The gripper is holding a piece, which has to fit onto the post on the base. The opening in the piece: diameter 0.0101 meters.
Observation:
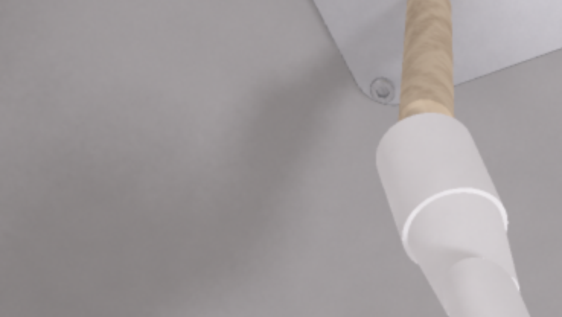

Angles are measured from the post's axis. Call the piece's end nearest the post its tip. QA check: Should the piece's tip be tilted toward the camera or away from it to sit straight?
The tip should be tilted 7° away from the camera.
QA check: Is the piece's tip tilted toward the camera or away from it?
The tip is tilted 7° toward the camera.
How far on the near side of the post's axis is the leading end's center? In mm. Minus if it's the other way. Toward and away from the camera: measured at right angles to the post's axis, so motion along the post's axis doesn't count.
0.1
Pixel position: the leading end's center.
[425, 154]
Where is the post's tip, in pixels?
[426, 127]
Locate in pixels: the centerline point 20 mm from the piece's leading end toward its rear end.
[455, 229]
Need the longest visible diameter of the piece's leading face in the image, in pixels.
99
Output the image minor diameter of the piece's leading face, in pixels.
80
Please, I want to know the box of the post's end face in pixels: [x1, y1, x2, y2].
[402, 105, 450, 148]
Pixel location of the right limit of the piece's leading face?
[473, 150]
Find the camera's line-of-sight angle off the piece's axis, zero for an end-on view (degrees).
38
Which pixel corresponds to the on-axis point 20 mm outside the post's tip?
[425, 184]
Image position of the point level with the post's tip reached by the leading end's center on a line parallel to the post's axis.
[426, 126]
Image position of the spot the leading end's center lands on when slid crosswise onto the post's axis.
[425, 154]
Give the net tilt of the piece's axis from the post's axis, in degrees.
15
